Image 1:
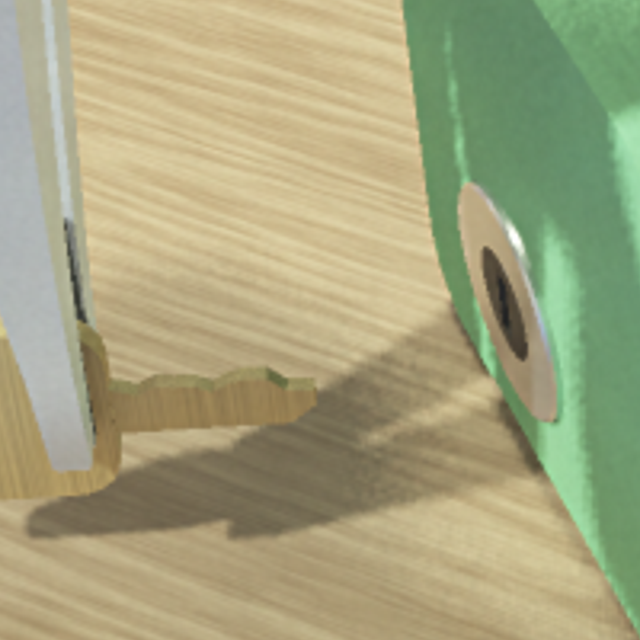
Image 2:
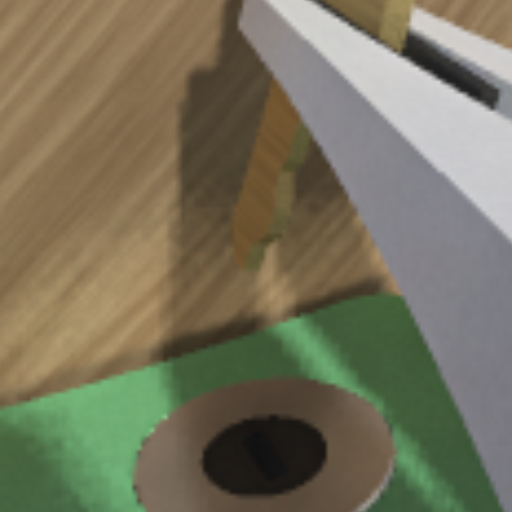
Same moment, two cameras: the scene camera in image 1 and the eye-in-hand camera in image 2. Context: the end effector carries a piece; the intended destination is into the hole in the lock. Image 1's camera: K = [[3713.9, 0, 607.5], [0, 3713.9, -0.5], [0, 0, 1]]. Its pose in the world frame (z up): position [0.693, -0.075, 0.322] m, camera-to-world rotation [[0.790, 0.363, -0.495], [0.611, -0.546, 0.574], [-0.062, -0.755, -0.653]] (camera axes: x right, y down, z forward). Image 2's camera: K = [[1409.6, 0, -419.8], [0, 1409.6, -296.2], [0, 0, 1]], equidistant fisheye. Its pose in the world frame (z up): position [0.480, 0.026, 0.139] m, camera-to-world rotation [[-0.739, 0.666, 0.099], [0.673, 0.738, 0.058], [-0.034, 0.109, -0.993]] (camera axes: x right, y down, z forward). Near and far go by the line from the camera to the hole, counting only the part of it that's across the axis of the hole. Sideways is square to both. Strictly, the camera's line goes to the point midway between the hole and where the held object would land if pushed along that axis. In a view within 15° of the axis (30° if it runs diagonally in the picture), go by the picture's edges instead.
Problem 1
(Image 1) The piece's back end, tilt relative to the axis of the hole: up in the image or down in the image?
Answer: Up
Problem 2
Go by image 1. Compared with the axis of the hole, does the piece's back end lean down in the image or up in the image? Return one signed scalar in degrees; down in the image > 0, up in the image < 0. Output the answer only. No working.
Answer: -15.5
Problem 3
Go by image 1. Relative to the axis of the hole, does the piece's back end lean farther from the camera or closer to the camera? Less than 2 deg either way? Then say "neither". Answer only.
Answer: Farther
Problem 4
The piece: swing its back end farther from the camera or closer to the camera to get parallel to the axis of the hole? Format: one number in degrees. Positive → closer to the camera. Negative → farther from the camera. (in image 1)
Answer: 13.9
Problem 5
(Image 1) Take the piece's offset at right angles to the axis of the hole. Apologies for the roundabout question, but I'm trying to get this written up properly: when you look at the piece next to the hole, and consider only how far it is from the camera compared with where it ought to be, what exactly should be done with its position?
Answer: Move it closer to the camera
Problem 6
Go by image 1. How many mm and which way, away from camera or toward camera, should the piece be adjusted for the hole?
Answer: 2.0 mm toward the camera.
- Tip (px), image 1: x=315, y=390
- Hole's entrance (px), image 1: x=504, y=303
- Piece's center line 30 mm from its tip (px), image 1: x=44, y=408
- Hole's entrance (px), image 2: x=264, y=455
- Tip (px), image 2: x=246, y=266
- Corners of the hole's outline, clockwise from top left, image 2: x=238, y=438, x=262, y=430, x=291, y=473, x=266, y=481
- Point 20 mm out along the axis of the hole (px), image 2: x=260, y=303
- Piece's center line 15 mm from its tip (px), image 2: x=288, y=128
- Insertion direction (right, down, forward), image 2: [0.23, 0.97, 0.10]
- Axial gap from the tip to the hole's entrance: 22.9 mm
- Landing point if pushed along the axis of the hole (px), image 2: x=252, y=440
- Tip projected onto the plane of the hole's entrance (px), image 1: x=507, y=323
